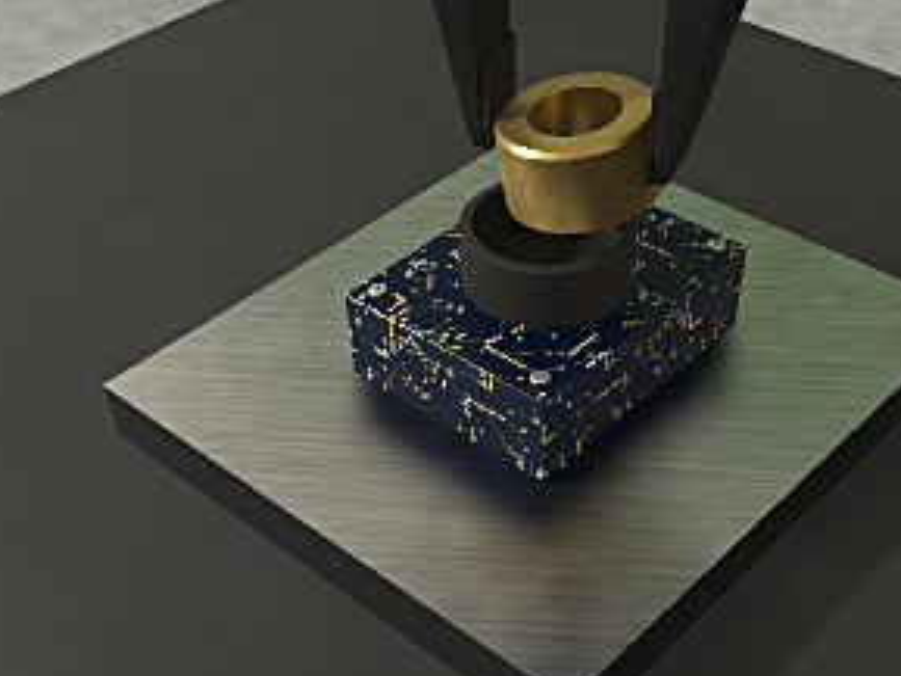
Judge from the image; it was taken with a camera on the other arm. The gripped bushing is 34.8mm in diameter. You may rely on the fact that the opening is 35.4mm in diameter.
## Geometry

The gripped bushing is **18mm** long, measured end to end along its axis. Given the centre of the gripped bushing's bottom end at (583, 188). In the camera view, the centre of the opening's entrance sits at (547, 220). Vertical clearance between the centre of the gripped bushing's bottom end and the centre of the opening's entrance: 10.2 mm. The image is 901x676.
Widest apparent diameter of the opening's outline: 155 px
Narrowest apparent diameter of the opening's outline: 86 px
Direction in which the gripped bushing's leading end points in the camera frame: [0.17, 0.64, 0.75]
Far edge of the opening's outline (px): (550, 179)
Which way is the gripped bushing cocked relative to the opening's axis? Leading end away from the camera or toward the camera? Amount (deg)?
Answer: 0°
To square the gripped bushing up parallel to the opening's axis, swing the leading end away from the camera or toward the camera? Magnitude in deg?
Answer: 0°
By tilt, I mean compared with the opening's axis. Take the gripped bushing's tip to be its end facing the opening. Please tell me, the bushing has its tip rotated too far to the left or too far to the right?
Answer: Too far to the right.
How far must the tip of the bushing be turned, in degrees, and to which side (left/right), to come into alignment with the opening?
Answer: 8 degrees, left
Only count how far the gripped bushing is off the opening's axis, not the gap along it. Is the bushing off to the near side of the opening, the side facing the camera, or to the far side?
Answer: near
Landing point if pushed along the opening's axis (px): (582, 229)
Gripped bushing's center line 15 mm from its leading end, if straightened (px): (586, 123)
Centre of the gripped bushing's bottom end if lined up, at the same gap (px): (548, 179)
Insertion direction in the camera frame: [0.02, 0.65, 0.76]
